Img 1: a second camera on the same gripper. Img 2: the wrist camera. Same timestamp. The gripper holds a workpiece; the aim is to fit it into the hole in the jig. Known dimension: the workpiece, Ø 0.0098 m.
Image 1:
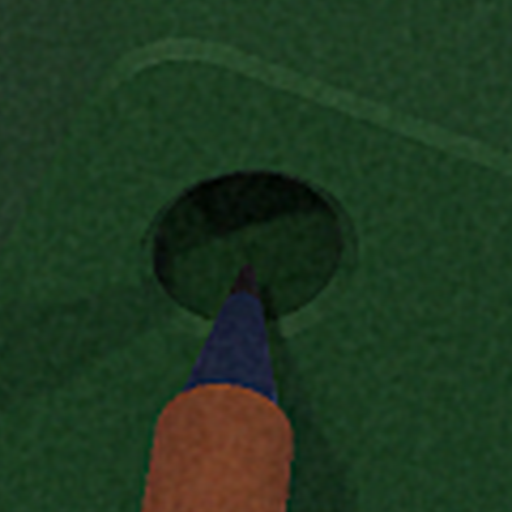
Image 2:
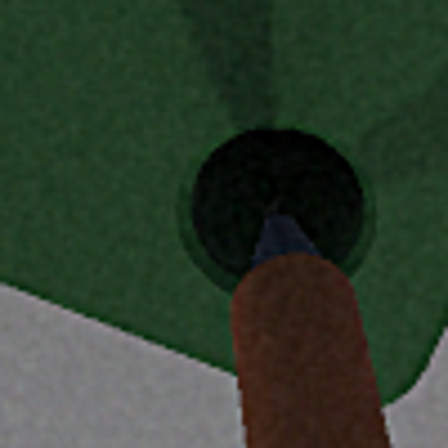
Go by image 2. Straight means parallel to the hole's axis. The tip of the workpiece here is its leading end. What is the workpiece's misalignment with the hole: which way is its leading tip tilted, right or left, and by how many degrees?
Left, 9 degrees
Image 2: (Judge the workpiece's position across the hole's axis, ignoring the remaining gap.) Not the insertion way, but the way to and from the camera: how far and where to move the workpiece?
1 mm farther from the camera
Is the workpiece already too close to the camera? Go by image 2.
Yes
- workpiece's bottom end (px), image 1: [248, 268]
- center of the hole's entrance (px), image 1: [248, 259]
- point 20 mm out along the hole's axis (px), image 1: [268, 429]
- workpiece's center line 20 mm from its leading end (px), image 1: [224, 436]
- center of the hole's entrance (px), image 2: [276, 213]
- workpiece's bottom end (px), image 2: [275, 206]
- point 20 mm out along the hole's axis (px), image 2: [253, 320]
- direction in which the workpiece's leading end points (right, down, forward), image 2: [-0.14, -0.27, 0.95]
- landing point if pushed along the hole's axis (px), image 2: [275, 205]
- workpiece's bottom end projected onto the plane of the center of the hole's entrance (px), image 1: [247, 266]
